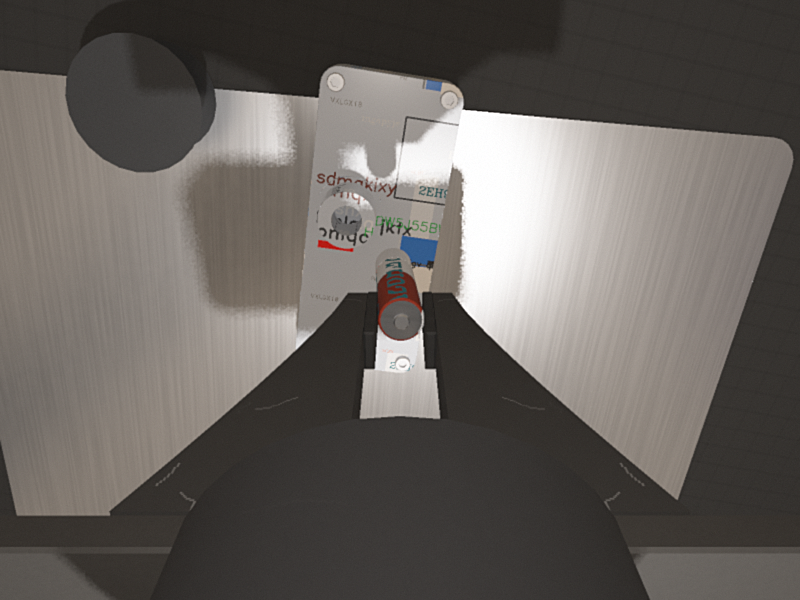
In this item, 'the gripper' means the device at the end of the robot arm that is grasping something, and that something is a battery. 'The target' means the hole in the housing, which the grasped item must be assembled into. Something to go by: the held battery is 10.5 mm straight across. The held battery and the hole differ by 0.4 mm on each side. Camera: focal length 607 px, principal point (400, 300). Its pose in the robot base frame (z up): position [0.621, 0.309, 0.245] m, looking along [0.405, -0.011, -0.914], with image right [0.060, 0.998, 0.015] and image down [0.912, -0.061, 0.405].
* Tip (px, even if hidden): (393, 264)
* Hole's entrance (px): (346, 220)
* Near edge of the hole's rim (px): (347, 205)
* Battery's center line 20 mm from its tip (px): (396, 286)
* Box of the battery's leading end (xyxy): [376, 248, 410, 281]
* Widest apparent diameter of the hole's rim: 31 px
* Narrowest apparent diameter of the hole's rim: 30 px
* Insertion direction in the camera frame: [-0.01, -0.40, 0.91]
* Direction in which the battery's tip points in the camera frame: [-0.05, -0.34, 0.94]
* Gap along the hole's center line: 45 mm
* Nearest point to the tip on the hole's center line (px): (336, 264)
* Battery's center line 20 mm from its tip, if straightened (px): (393, 291)
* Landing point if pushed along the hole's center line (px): (392, 221)
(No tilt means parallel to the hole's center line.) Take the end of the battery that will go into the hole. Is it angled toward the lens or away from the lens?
Away from the lens
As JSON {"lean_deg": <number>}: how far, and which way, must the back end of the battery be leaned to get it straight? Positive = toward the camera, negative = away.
{"lean_deg": -4}
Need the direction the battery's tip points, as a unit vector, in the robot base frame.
[0.07, -0.04, -1.00]
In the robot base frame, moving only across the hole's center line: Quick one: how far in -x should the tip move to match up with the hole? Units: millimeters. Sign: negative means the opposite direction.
1
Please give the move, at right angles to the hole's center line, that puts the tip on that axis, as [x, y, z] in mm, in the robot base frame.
[-1.3, -16.6, 0.0]
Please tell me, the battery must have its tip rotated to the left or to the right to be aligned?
To the right.
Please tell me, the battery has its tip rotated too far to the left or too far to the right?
Too far to the left.
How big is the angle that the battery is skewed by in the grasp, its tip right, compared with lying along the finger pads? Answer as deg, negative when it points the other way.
-3
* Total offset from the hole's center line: 17 mm
